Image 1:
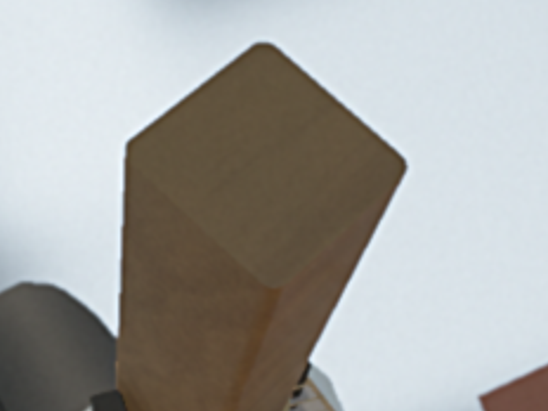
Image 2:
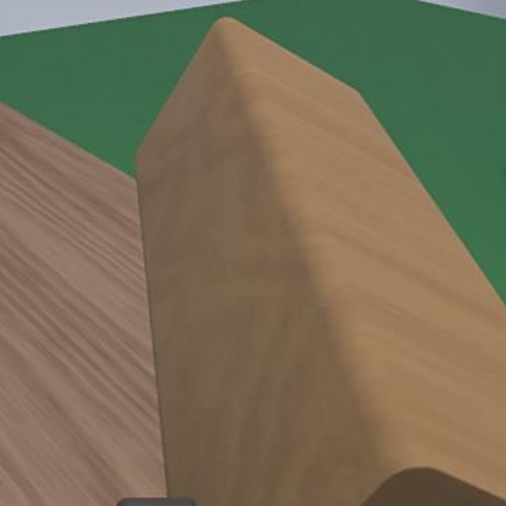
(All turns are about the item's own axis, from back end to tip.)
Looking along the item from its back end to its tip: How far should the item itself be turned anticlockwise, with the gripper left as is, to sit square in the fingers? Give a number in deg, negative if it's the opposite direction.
28.1
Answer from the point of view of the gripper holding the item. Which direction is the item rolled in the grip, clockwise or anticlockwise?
clockwise
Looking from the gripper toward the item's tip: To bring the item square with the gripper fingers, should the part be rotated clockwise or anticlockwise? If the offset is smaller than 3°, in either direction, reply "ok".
anticlockwise
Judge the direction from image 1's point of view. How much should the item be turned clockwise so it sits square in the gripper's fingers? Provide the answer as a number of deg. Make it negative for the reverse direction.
28.1
